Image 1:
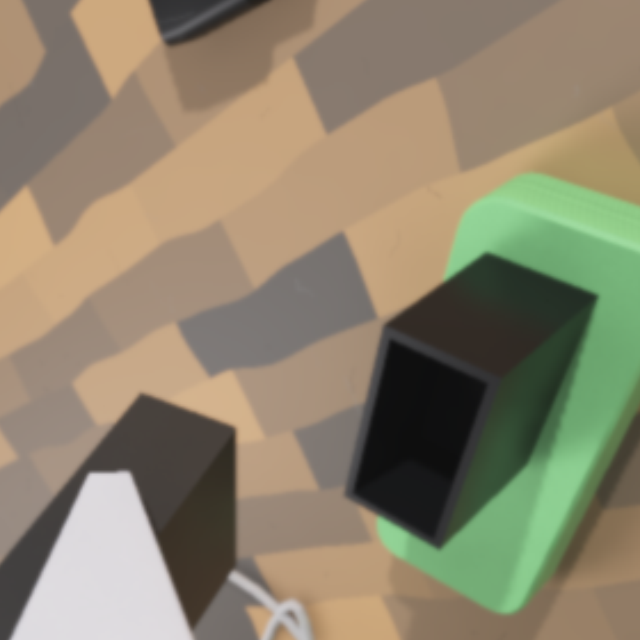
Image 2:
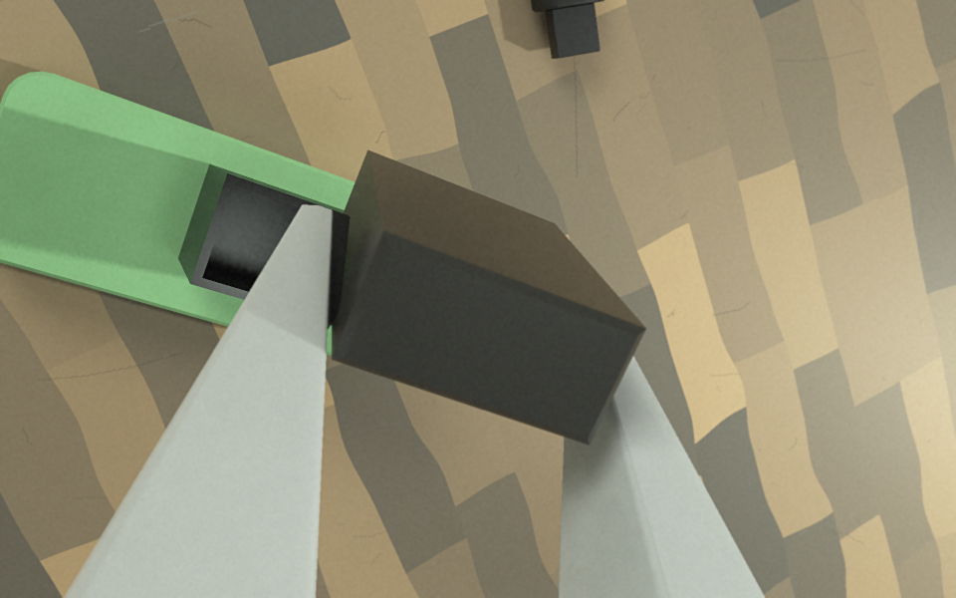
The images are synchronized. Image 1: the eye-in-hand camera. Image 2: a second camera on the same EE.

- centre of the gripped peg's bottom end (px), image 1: [195, 481]
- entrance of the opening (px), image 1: [413, 444]
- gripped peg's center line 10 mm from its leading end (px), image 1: [161, 526]
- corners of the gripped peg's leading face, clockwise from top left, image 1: [150, 395], [234, 426], [233, 555], [163, 525]
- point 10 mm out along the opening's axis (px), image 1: [381, 471]
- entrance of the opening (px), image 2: [304, 259]
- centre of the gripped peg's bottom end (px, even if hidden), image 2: [444, 230]
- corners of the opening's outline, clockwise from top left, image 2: [233, 185], [400, 242], [371, 328], [202, 278]
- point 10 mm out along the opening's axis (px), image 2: [315, 267]
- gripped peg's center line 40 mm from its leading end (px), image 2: [480, 316]
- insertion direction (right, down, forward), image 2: [-0.36, -0.18, 0.92]
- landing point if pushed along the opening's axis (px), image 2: [375, 205]
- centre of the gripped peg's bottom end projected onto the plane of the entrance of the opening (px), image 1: [355, 364]
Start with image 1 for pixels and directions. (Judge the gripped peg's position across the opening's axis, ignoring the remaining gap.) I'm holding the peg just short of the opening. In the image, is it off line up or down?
up
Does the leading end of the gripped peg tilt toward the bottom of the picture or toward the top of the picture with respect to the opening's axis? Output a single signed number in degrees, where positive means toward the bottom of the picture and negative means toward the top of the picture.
-14
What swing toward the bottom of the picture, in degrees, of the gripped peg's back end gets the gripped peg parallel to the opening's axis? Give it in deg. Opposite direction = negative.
-14
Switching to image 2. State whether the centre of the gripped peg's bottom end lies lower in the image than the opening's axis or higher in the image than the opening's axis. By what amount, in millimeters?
higher, 10.0 mm
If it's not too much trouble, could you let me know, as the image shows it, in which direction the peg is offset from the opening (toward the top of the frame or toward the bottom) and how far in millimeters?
Toward the top of the frame, 10.0 mm
